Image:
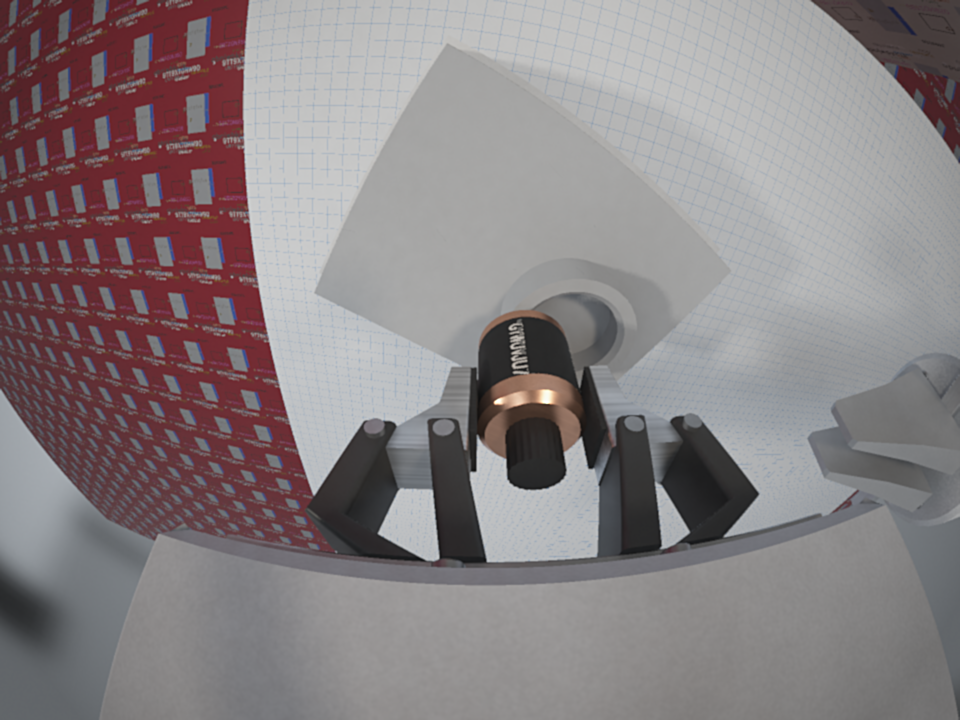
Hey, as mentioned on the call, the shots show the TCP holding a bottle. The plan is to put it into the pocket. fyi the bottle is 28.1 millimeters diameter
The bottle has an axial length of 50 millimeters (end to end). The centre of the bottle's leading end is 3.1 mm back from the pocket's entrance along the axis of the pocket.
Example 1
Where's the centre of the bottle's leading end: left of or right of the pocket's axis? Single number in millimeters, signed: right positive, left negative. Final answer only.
-15.9

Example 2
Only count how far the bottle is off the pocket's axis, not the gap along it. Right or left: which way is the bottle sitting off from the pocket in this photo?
left

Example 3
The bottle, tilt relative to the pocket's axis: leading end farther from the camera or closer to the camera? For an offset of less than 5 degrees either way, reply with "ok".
ok

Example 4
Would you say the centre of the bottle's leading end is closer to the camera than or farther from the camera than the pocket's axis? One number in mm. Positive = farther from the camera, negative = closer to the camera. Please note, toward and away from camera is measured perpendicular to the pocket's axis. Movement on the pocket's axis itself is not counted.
-5.2
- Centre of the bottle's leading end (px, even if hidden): [522, 343]
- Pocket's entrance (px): [571, 339]
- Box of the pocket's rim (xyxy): [521, 297, 618, 376]
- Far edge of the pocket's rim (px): [576, 375]
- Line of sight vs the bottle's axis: 38 degrees
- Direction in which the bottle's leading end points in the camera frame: [0.01, -0.65, 0.76]
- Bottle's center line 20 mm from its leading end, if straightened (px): [527, 386]
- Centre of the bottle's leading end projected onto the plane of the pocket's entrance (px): [521, 337]
